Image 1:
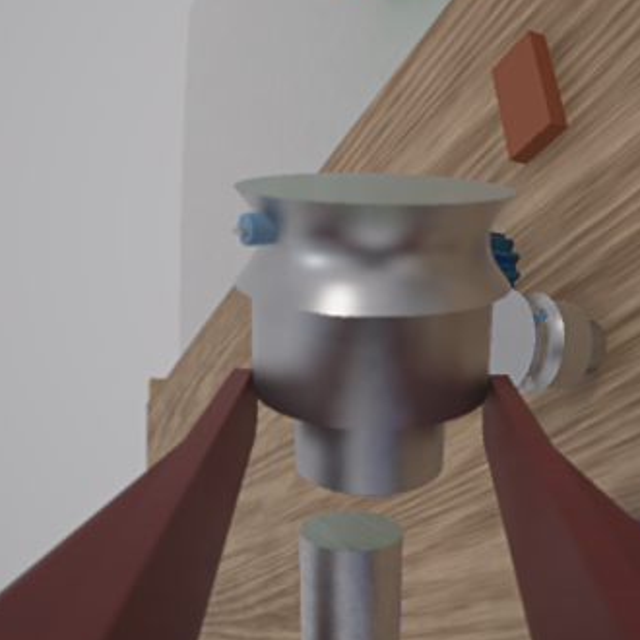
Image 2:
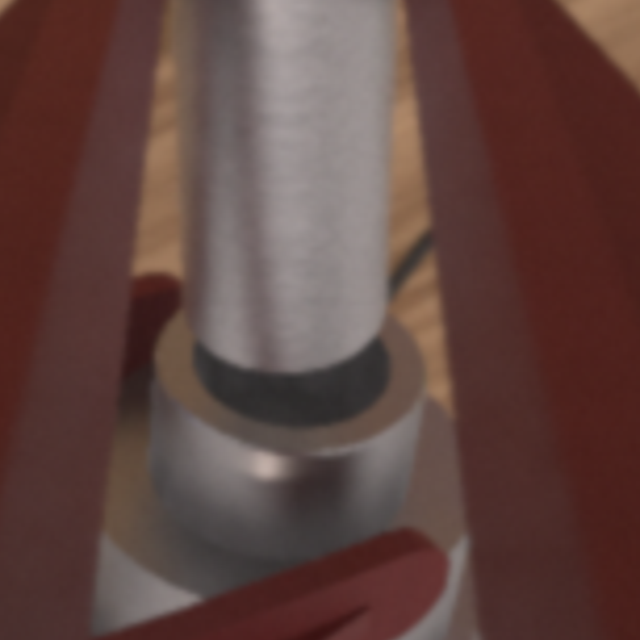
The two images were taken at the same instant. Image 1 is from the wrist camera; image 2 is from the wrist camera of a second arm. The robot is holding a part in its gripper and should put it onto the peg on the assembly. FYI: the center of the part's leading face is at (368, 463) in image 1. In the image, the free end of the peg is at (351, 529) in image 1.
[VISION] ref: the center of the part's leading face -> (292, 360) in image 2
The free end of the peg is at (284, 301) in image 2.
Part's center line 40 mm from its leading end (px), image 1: (375, 193)
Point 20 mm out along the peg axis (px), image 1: (353, 401)
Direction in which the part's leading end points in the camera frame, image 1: [-0.03, 0.99, 0.16]
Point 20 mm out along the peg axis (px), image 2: (284, 472)
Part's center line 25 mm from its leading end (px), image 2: (267, 561)
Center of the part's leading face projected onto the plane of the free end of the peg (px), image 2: (292, 273)
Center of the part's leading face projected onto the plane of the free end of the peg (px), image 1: (368, 524)

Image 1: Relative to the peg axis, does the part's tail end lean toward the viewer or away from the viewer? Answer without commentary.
Toward

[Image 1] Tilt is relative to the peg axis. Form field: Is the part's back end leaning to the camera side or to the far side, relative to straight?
The back end leans 6° to the camera side.

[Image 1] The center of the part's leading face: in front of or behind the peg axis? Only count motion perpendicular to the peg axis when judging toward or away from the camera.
Behind

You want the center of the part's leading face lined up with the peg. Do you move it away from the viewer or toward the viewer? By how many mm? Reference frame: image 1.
Toward, 2.3 mm

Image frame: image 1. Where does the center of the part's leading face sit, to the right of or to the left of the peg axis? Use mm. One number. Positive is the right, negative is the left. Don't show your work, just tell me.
2.4

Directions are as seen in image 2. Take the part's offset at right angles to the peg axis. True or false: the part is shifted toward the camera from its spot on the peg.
False

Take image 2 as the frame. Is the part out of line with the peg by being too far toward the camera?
No
